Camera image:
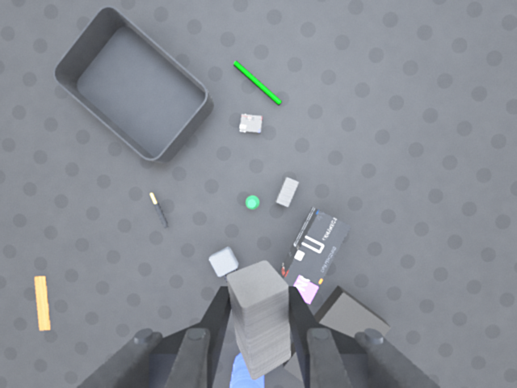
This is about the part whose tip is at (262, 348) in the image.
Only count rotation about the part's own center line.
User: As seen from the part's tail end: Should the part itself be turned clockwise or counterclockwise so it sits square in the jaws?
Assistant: clockwise

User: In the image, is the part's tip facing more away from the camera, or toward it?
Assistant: away
